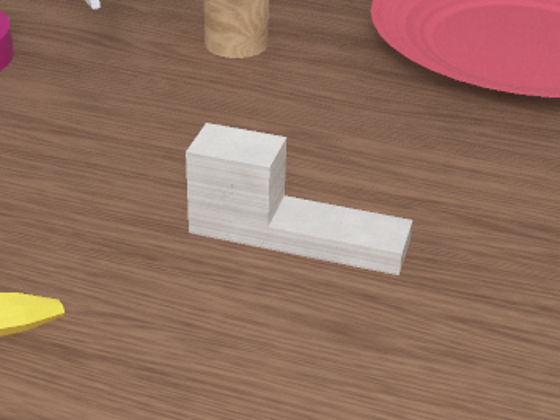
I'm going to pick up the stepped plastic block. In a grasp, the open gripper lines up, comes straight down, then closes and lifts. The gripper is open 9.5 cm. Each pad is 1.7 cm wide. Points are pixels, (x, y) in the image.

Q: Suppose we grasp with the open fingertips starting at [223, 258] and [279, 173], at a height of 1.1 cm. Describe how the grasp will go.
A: It's held firmly, and lifts cleanly.
